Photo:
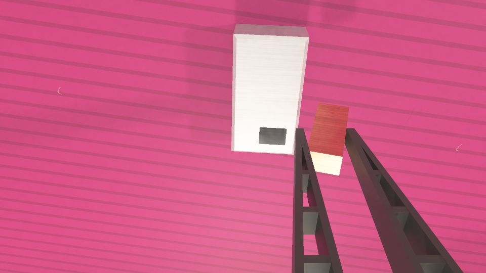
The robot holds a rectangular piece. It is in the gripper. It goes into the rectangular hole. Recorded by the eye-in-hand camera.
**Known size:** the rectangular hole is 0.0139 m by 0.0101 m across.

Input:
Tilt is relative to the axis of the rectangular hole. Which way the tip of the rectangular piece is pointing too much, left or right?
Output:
It points too much to the right.

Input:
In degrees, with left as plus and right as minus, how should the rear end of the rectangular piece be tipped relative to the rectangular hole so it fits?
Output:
-14.7°

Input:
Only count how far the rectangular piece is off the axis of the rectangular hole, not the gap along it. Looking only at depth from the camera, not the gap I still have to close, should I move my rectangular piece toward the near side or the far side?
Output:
Toward the far side.

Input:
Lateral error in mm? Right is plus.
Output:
30 mm

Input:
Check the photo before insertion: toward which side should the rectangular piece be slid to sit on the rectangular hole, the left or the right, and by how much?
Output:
The left, 30 mm

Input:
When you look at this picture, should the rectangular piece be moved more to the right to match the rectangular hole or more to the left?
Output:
left

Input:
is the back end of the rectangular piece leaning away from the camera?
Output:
yes

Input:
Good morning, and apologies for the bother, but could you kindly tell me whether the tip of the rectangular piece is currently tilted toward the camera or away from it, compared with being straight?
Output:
Toward
